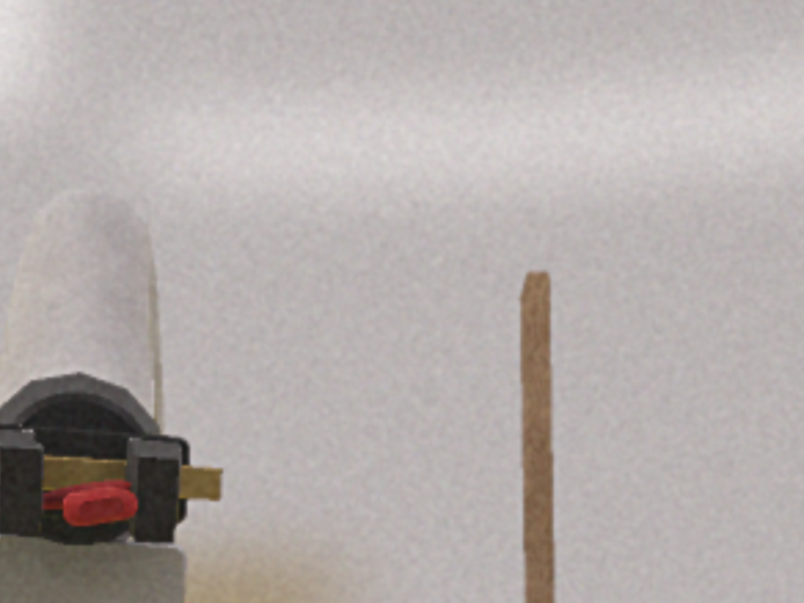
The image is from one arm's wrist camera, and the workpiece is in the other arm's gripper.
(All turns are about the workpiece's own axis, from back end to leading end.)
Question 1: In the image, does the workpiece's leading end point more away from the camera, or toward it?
toward
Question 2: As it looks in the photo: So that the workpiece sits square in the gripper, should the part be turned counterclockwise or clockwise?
clockwise
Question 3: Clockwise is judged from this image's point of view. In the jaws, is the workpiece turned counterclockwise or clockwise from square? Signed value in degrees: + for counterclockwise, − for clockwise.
13
